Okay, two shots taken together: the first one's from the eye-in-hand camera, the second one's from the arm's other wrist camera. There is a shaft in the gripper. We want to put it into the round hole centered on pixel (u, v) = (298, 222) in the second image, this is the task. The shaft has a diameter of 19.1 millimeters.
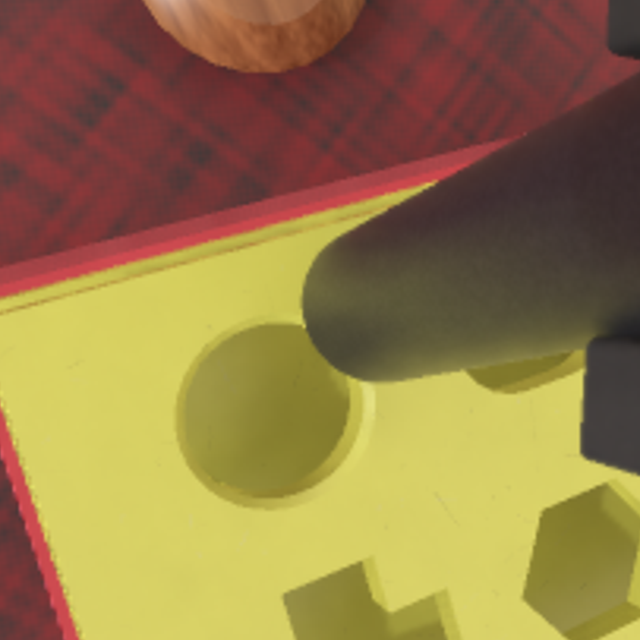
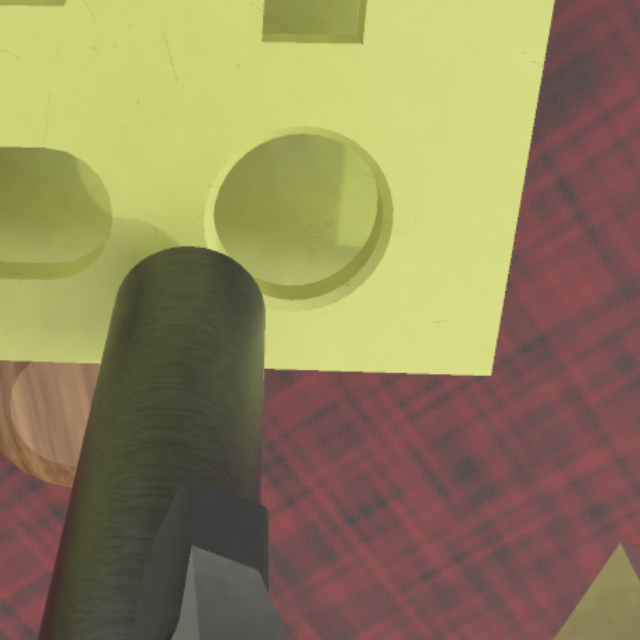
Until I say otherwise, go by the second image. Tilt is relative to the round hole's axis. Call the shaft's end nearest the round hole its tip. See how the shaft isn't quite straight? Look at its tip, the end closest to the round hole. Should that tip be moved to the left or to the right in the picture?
Left
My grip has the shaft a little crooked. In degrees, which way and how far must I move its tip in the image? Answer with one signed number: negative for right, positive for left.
3.6°
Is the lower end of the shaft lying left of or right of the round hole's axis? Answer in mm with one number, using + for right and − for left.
-14.4
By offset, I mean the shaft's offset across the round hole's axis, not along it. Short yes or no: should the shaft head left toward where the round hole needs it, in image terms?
No
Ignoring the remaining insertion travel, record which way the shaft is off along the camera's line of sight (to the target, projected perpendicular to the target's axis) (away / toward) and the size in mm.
Away, 7.9 mm
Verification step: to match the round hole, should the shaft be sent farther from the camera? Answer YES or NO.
NO
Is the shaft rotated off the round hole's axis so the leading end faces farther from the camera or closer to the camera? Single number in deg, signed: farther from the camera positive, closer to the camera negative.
-8.2
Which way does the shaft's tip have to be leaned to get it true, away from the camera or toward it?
Away
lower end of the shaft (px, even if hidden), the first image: [377, 305]
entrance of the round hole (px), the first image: [279, 411]
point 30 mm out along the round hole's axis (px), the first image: [354, 447]
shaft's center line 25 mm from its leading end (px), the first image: [453, 279]
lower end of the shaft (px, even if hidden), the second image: [190, 309]
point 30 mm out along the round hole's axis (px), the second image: [316, 305]
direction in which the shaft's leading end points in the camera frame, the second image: [0.10, -0.61, 0.78]
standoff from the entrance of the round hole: 6.3 mm
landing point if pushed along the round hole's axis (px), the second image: [191, 292]
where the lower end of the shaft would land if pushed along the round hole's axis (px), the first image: [361, 303]
